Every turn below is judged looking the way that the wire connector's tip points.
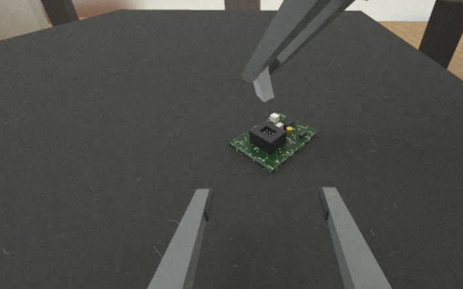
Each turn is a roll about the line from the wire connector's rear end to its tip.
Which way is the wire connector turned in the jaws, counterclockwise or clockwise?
clockwise

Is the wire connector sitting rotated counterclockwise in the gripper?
no
